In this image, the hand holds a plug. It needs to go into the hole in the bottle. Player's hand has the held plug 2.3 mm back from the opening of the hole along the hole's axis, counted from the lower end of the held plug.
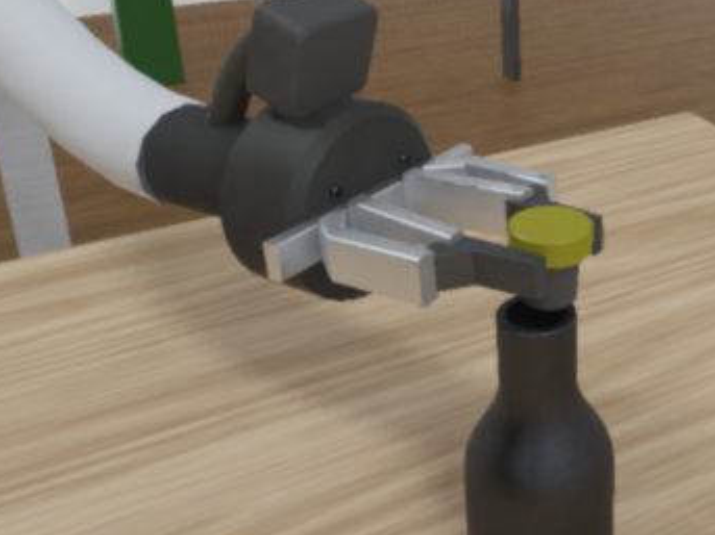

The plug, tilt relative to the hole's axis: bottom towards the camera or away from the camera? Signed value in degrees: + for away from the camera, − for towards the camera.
-1
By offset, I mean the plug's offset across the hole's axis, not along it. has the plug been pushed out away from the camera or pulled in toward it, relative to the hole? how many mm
pushed out away from the camera, 6.2 mm
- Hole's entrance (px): (536, 312)
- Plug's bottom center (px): (549, 295)
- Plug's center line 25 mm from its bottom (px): (550, 228)
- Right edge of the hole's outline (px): (567, 310)
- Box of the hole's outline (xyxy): [505, 295, 567, 329]
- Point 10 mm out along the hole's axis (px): (535, 285)
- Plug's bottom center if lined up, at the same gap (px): (536, 305)
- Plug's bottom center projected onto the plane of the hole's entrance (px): (549, 301)
